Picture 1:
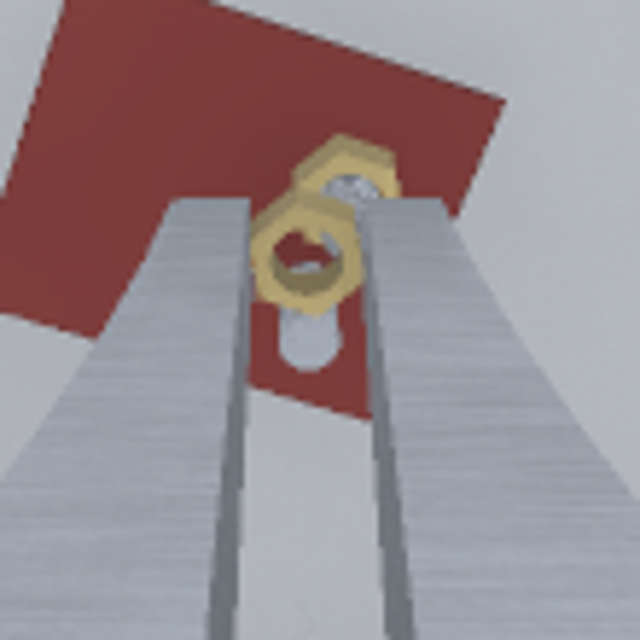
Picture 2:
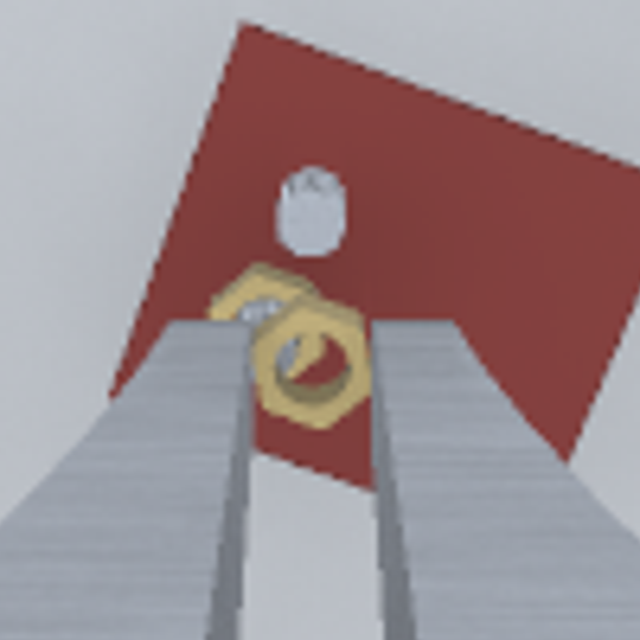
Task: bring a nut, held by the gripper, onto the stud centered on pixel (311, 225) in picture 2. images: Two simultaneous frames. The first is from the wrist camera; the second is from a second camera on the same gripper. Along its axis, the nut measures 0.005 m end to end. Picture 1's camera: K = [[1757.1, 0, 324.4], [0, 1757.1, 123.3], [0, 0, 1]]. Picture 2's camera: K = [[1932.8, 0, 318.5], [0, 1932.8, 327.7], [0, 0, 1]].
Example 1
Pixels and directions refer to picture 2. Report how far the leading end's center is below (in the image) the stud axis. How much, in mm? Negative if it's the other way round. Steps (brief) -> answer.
Leading end at [312, 350], stud at [311, 225]
Gap along the axis ≈ 0.4 mm
Pushed straight on, it lands at [312, 349]
Its miss has a component of 124.3 px toward the bottom of the picture
Scale that way ≈ 11.21 px/mm
Offset = 124.3 / 11.21 = 11.1 mm
=> 11.1

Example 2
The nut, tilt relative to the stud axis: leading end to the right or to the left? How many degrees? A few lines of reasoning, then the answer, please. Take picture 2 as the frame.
Leading end at [312, 350]
10 mm back along its center line: [312, 388]
If it were straight, that would be at [310, 383]
The difference has a component of 1.7 px to the right
At about 12.17 px/mm, that's 1.7 / 12.17 = 0.1 mm
Its back end leans asin(0.1 / 10) = 1° that way, so its leading end points to the left
=> left, 1°

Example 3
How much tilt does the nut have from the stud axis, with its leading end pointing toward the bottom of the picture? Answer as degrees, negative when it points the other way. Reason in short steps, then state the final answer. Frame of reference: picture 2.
Leading end at [312, 350]
10 mm back along its center line: [312, 388]
If it were straight, that would be at [310, 383]
The difference has a component of 4.8 px toward the bottom of the picture
At about 11.65 px/mm, that's 4.8 / 11.65 = 0.4 mm
Its back end leans asin(0.4 / 10) = 2° that way, so its leading end points toward the top of the picture
=> -2
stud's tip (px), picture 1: [309, 343]
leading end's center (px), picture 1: [306, 239]
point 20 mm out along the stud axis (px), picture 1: [313, 460]
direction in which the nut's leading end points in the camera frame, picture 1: [-0.01, -0.33, 0.94]
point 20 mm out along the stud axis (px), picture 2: [306, 280]
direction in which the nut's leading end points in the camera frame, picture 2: [0.00, -0.30, 0.95]
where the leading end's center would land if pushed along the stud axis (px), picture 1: [306, 237]

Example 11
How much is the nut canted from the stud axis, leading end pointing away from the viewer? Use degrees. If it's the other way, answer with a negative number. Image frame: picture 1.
2
